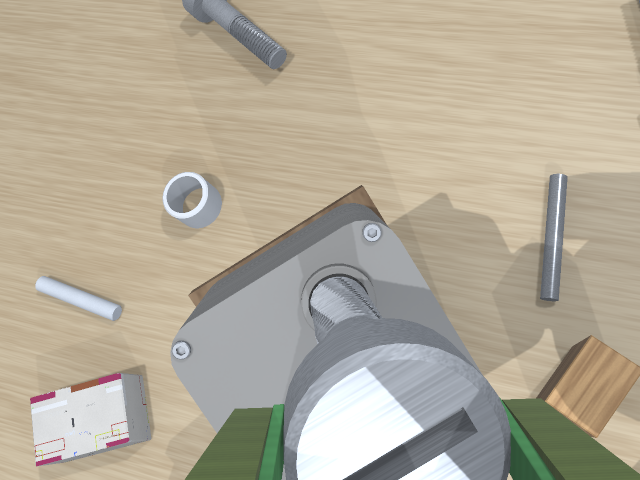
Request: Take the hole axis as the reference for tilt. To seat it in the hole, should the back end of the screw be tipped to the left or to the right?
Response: left

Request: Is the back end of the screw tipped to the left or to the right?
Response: right

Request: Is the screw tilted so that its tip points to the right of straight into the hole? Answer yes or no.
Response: no
